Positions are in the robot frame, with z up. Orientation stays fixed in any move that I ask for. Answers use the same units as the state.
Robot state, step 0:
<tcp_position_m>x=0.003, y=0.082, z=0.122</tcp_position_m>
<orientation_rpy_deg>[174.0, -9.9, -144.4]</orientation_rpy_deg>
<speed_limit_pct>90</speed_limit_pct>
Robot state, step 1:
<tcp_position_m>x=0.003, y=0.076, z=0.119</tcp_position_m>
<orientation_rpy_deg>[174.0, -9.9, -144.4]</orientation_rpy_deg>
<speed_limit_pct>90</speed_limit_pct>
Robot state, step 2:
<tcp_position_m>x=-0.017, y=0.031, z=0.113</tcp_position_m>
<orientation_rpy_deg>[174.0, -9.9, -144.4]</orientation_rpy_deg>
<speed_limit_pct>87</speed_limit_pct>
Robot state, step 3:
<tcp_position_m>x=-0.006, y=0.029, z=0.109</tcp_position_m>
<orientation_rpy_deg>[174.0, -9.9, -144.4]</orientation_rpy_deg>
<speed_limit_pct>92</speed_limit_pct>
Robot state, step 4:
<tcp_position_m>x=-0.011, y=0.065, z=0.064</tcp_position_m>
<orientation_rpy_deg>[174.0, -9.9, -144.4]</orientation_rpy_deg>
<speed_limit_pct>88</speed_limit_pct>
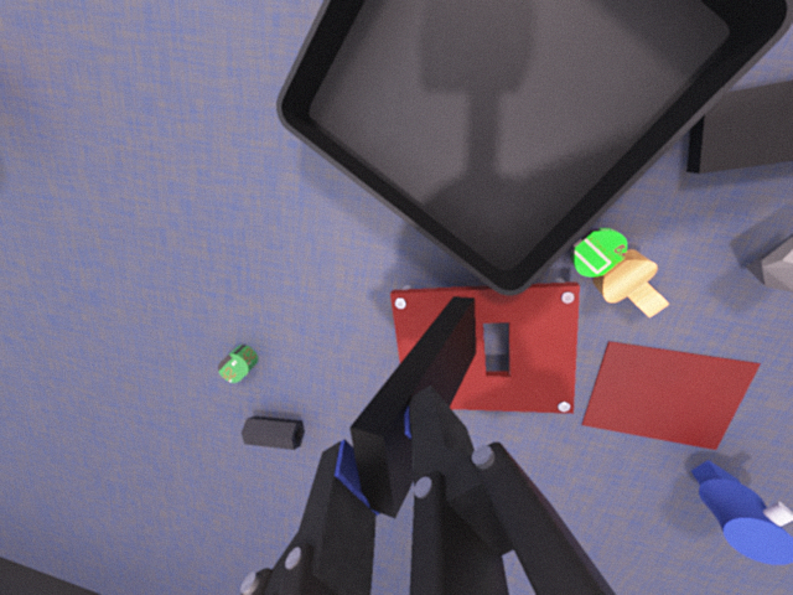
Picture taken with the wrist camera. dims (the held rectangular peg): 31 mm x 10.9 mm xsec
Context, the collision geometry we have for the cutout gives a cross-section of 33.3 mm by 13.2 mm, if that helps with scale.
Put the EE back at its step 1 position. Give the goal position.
x=0.003, y=0.076, z=0.119

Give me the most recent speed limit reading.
88%

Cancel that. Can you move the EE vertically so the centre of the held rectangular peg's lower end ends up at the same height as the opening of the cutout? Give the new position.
x=-0.011, y=0.065, z=0.055
